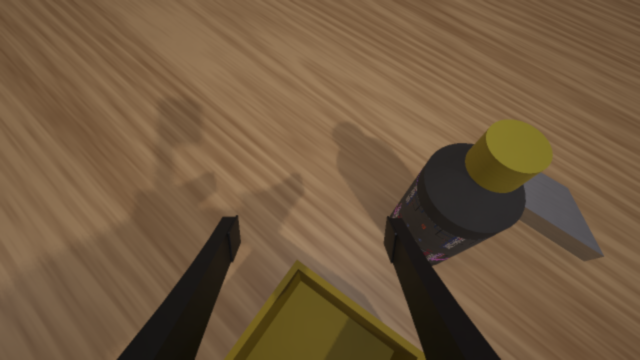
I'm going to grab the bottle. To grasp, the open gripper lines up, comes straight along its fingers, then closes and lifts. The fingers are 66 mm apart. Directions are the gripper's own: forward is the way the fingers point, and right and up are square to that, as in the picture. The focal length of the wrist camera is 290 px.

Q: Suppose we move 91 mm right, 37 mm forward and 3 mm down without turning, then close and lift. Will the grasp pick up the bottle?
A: Yes

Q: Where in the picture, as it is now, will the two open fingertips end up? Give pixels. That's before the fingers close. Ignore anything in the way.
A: [412, 200] and [524, 201]

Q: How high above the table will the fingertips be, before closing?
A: 79 mm

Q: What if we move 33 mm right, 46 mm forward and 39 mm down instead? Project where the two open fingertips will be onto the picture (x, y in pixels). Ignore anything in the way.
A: [312, 241] and [412, 242]

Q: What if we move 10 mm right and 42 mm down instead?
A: [265, 299] and [394, 299]

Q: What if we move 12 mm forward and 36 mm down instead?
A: [251, 273] and [372, 274]

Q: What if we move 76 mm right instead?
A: [406, 230] and [547, 231]

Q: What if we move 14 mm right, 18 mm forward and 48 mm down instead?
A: [279, 282] and [393, 282]

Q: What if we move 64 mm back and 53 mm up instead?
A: [126, 170] and [494, 175]

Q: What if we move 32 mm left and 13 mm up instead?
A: [162, 201] and [315, 203]

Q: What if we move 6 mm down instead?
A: [240, 239] and [383, 240]
